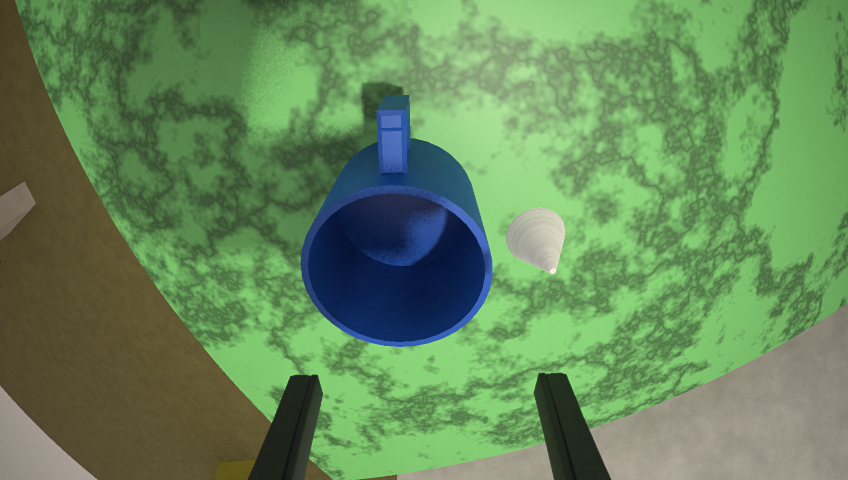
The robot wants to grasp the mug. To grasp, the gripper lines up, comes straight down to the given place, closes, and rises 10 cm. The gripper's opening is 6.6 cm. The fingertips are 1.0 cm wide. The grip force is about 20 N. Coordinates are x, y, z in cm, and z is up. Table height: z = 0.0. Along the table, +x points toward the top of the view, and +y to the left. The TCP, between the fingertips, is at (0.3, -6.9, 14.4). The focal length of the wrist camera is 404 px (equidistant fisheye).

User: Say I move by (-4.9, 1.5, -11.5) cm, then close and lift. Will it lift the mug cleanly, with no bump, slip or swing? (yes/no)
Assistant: no

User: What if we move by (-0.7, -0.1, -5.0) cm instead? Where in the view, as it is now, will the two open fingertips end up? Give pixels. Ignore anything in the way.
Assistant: (350, 304) and (510, 302)

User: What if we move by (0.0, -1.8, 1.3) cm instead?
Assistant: (376, 420) and (601, 408)

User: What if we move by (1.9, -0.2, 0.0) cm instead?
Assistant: (316, 339) and (554, 336)

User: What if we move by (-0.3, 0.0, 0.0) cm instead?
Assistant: (322, 390) and (534, 389)
